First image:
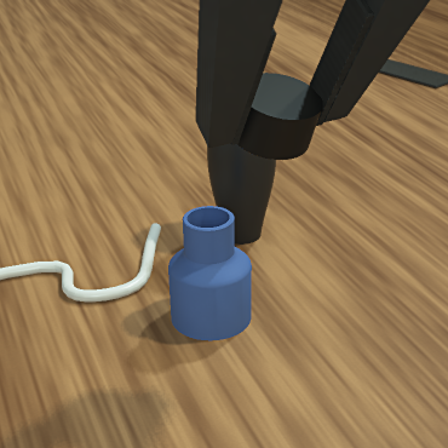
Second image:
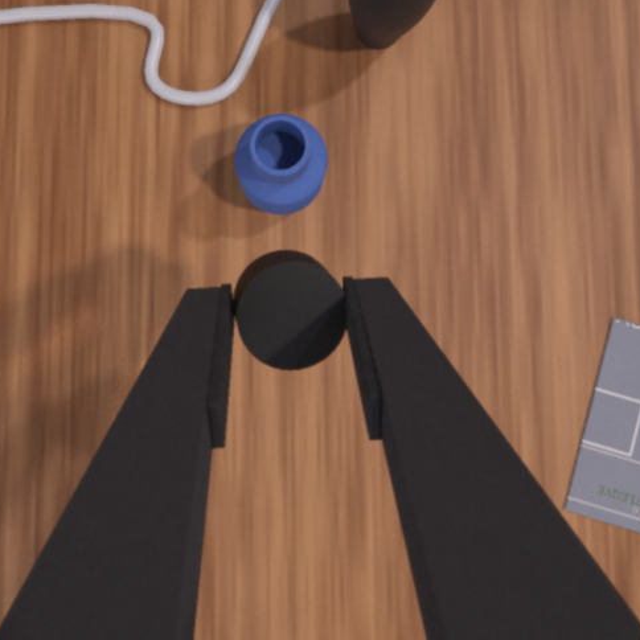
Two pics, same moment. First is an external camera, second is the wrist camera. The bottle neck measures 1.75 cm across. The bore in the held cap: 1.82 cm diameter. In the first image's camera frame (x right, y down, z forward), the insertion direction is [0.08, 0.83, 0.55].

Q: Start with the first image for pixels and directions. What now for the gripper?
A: Tilt the held cap's top 13 deg left and 11 deg away from the camera, pivoting on its lower end. Shift the held cap 0.0180 m left and 0.0400 m away from the camera. Then slide it straight on.
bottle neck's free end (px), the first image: [208, 217]
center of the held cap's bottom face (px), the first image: [268, 136]
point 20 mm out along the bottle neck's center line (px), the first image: [206, 163]
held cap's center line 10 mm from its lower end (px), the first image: [278, 103]
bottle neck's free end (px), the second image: [280, 145]
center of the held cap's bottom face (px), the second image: [284, 300]
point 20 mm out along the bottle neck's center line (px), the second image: [279, 126]
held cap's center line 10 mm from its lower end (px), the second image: [291, 313]
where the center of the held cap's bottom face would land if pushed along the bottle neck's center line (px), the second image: [285, 300]
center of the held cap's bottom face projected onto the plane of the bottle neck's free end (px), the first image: [266, 280]
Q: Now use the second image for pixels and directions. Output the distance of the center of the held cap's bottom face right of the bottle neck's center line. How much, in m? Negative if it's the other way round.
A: 0.0014
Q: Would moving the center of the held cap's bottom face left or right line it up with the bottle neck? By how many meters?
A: left, 0.0014 m
